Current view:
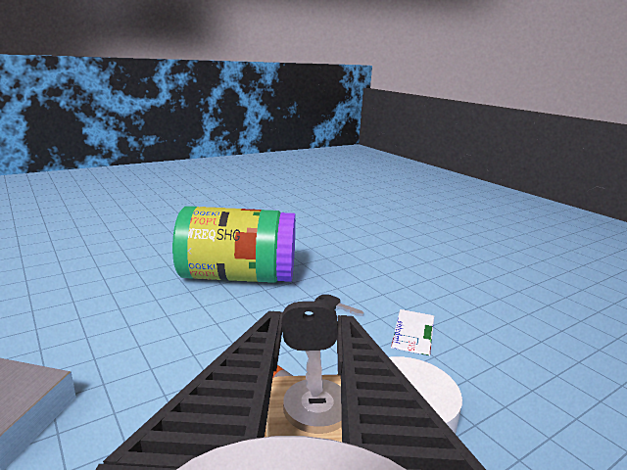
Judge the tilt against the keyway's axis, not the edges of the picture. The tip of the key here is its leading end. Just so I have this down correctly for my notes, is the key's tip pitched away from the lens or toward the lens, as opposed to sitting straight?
Away
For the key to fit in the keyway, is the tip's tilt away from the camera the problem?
Yes
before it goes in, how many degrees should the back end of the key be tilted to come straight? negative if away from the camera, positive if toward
-6°
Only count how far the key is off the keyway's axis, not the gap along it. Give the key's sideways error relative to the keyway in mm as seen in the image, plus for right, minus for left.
-1.0 mm
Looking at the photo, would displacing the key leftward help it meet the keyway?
No
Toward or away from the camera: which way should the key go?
Toward the camera
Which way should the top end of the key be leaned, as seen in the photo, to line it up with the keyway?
Right
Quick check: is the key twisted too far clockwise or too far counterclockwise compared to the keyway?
clockwise
